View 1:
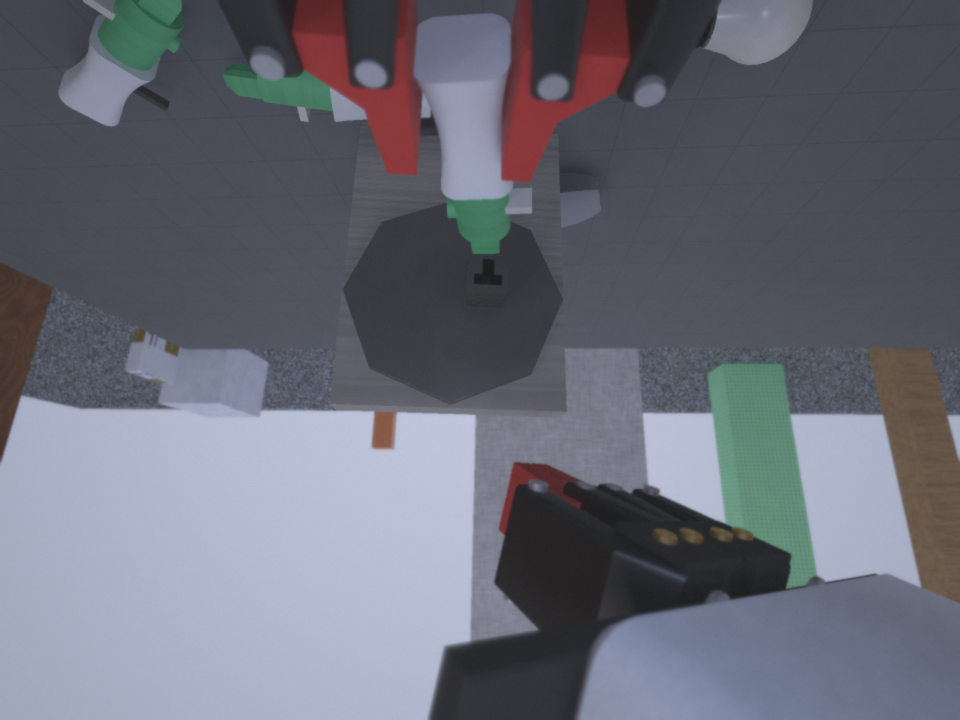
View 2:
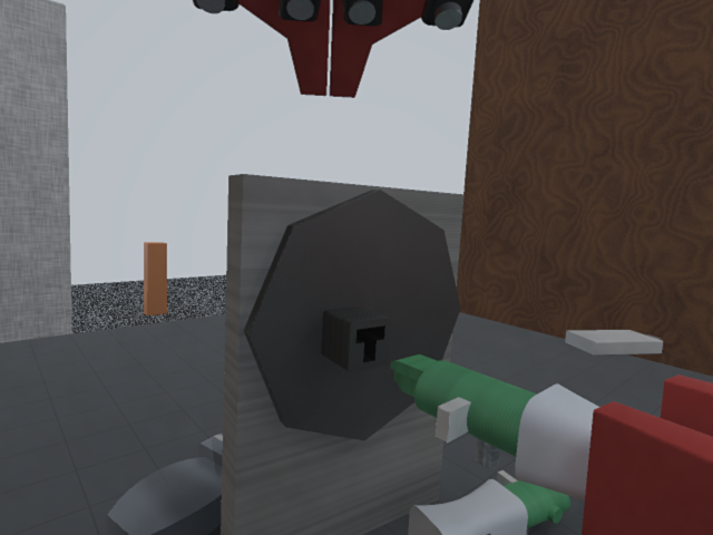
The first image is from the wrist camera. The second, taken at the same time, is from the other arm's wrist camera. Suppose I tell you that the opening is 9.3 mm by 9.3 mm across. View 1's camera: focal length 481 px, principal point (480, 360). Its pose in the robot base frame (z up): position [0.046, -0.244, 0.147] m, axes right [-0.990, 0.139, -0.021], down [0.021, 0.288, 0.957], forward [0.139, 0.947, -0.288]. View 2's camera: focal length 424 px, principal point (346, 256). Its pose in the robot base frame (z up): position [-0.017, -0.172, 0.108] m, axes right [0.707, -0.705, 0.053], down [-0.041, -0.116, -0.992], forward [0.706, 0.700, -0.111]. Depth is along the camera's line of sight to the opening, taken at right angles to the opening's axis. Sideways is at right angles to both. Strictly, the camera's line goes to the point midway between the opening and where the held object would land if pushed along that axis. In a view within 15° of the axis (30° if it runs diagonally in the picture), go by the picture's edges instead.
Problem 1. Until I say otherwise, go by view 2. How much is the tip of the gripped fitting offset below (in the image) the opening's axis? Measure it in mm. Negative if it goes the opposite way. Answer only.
2.4

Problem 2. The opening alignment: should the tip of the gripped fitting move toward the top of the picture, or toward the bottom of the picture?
Up

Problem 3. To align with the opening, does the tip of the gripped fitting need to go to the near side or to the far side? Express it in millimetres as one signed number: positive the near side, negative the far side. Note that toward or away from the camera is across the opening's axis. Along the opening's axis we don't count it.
2.7

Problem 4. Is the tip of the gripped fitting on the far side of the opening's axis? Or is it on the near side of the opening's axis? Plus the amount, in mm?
2.7 mm to the far side

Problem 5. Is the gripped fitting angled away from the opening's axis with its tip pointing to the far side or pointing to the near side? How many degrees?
8° to the near side

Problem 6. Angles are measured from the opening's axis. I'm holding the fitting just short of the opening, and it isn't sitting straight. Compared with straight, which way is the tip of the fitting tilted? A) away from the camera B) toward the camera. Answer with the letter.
B

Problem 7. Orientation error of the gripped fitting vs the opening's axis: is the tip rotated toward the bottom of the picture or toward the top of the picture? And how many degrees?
4° down

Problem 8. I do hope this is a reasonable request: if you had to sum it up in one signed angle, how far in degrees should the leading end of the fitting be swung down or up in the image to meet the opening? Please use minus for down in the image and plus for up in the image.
+4°
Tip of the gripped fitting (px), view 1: (487, 247)
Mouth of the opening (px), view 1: (488, 271)
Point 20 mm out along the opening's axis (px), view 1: (493, 240)
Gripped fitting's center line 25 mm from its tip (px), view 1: (480, 197)
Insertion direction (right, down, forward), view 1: [-0.07, 0.29, 0.96]
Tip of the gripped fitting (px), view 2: (396, 369)
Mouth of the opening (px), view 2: (370, 344)
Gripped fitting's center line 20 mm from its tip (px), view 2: (467, 399)
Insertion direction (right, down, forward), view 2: [-0.55, -0.12, 0.83]
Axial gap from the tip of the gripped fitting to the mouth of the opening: 9.7 mm
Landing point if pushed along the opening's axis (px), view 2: (373, 356)
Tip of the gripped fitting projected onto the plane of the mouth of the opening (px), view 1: (484, 262)
